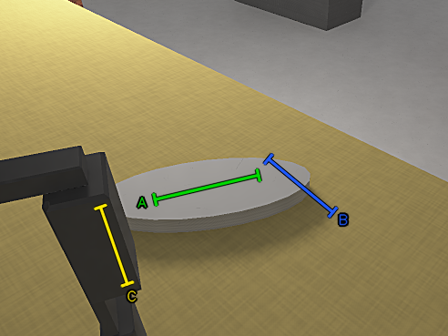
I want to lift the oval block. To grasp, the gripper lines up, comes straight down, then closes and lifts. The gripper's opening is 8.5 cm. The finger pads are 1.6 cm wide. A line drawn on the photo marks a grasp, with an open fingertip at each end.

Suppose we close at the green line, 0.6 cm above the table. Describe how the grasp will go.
A finger hits the oval block on the way in.
